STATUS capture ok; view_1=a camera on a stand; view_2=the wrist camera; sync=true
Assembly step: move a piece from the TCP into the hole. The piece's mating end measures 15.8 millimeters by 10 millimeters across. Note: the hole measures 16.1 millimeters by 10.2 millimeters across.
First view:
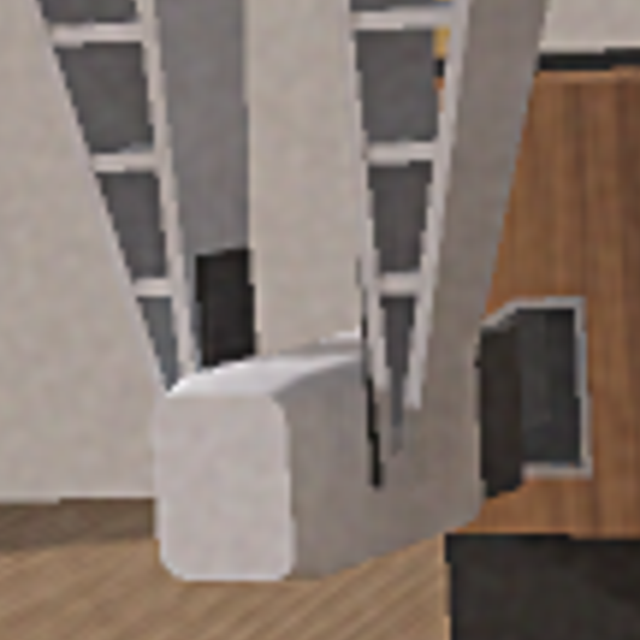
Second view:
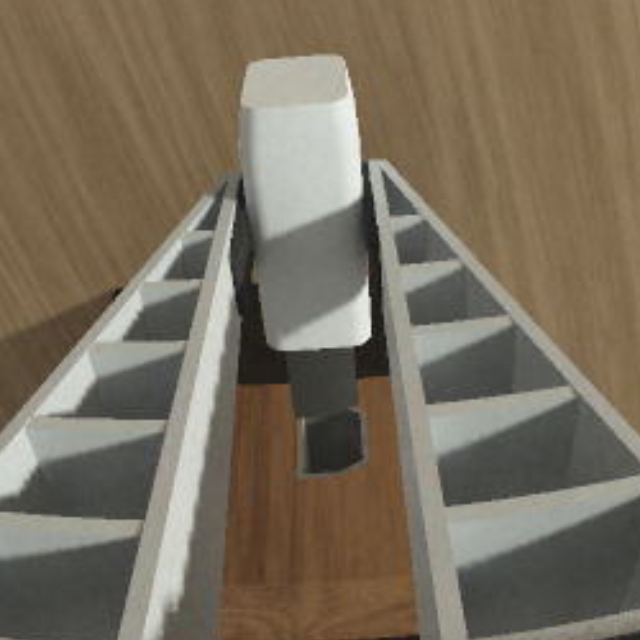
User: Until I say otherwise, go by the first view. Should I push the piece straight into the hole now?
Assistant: Yes. It's lined up and straight, so slide it straight in.

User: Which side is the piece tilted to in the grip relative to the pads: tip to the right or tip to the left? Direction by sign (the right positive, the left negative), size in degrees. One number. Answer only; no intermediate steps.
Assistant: 0
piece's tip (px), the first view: [476, 405]
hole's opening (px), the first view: [532, 387]
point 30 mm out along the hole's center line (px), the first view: [405, 429]
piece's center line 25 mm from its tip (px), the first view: [365, 441]
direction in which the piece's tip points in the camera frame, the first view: [0.49, -0.20, 0.85]
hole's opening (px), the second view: [331, 438]
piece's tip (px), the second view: [325, 383]
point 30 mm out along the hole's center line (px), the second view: [317, 307]
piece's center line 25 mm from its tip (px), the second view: [313, 262]
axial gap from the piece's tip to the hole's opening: 14 mm
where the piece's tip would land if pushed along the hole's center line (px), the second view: [331, 438]
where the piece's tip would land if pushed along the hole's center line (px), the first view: [532, 387]

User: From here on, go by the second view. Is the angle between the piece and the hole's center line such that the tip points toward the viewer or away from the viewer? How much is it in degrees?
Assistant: 0°
